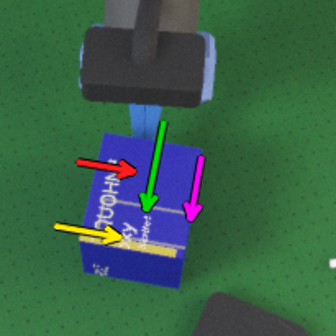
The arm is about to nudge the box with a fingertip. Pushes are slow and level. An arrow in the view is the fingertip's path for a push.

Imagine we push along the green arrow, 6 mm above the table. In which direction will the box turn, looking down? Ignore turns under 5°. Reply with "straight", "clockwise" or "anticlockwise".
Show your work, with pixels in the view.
The push goes from (163, 122) to (146, 209).
In the view, it goes mostly down.
The center of mass is at (142, 212). Projected to the push's height, it's at (141, 225).
The push's line passes through the center of mass.
Pushing down, through the center of mass, slides it with almost no turn.
Answer: straight
